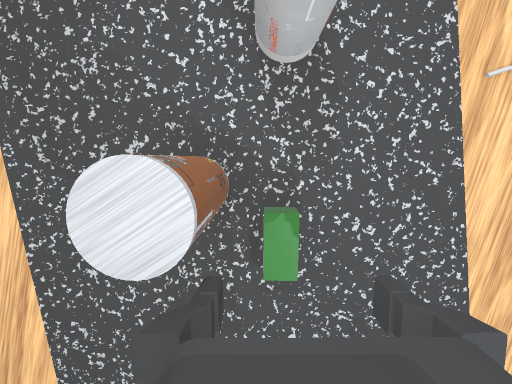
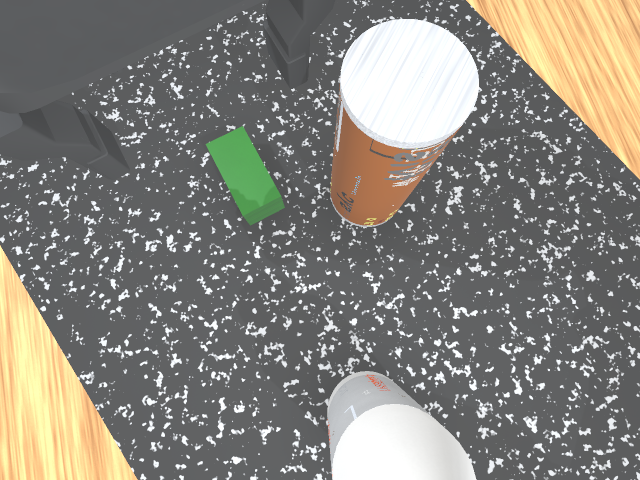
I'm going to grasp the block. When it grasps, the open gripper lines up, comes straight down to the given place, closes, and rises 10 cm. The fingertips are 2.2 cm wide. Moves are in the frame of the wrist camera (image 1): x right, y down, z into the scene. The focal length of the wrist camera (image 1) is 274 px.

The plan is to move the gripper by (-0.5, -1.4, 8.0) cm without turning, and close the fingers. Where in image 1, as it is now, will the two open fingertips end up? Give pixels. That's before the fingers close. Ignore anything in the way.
(228, 244) and (327, 243)

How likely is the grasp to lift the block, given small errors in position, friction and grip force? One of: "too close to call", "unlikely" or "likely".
likely
